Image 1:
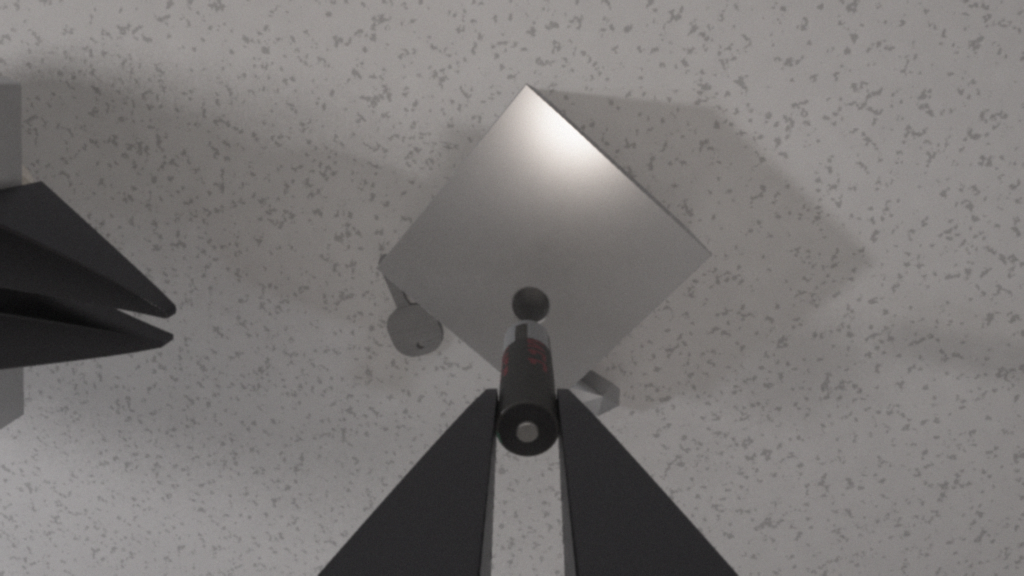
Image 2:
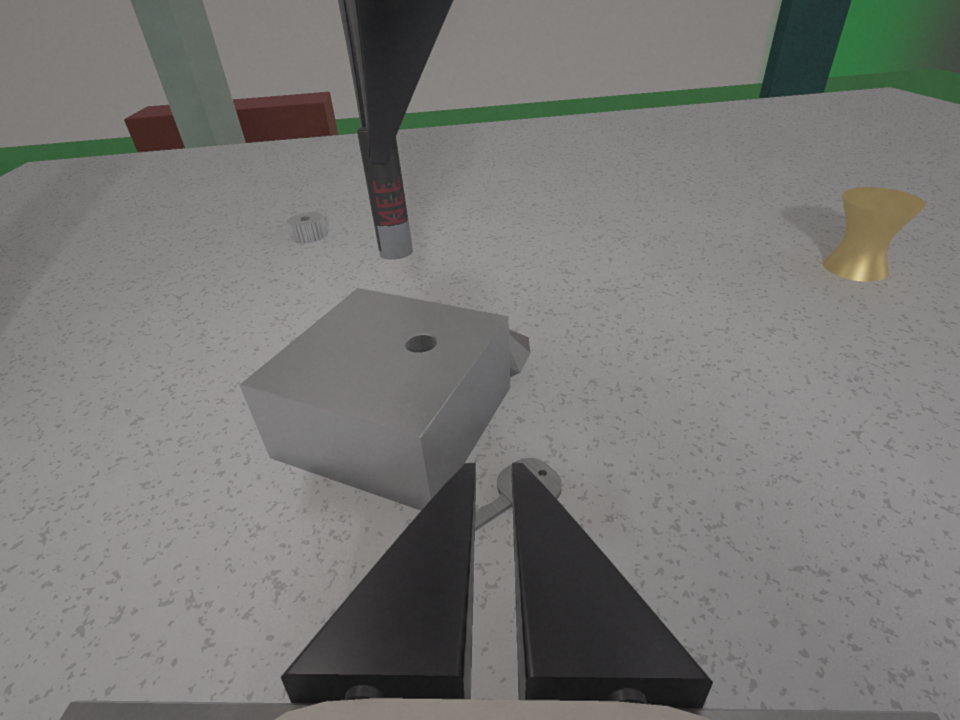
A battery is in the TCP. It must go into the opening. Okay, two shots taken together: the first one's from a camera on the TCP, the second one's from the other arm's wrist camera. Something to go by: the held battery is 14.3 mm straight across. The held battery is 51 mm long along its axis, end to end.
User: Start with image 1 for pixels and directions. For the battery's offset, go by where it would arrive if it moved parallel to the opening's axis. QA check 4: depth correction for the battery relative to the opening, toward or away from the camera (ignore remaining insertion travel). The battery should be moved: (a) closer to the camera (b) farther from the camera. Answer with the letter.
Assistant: b

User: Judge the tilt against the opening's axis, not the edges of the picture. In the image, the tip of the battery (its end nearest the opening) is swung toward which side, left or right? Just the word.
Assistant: left

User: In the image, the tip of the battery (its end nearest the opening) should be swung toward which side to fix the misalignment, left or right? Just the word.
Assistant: right

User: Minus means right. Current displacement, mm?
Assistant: -1.9 mm

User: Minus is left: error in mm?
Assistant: 1.9 mm

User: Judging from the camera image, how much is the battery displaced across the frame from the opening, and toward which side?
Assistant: 1.9 mm toward the right
